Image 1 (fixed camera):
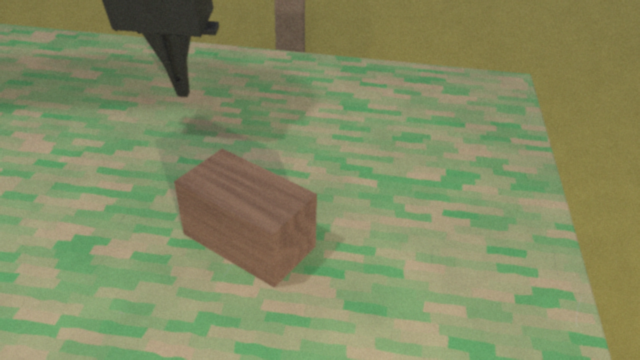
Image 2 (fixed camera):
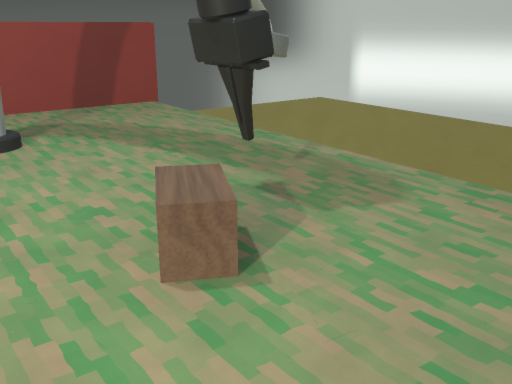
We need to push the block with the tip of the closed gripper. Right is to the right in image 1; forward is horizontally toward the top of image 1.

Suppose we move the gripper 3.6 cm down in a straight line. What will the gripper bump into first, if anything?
Nothing
